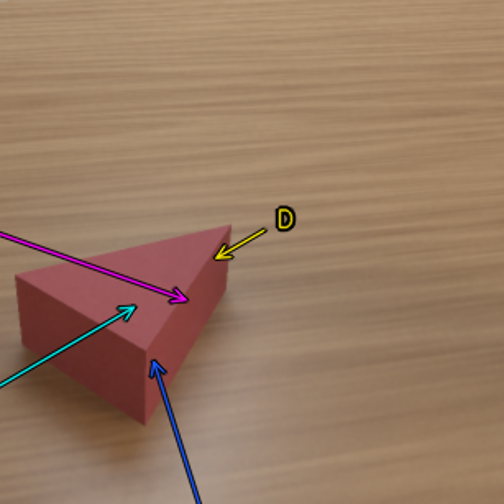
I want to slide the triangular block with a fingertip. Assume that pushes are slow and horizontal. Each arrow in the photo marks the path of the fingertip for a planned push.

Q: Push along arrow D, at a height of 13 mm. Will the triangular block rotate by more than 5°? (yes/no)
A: no
